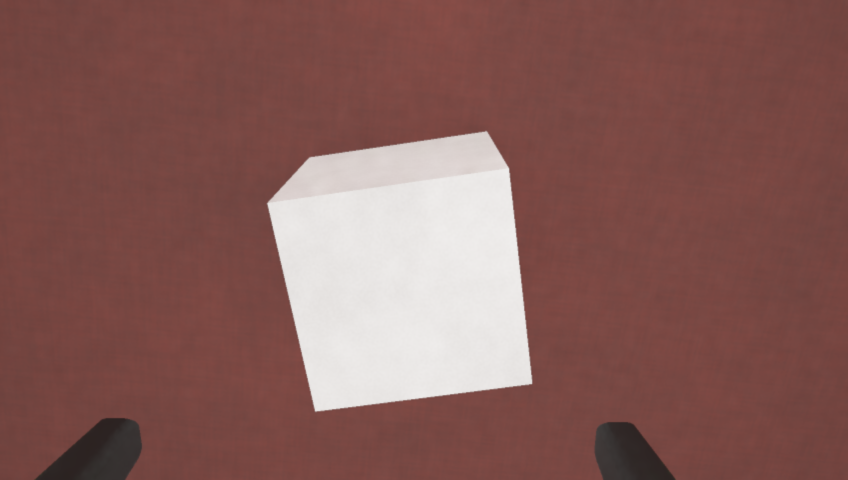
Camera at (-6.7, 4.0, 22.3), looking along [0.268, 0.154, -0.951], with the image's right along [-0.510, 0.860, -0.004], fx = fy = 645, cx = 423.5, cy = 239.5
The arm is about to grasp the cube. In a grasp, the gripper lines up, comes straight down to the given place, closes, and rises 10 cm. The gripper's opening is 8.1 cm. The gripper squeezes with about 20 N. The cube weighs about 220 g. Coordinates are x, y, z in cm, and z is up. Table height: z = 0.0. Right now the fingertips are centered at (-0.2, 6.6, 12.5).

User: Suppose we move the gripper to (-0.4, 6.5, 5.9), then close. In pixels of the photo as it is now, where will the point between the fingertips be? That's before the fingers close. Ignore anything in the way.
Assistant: (390, 286)

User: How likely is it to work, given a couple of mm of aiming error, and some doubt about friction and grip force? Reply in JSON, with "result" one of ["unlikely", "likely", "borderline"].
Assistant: {"result": "likely"}
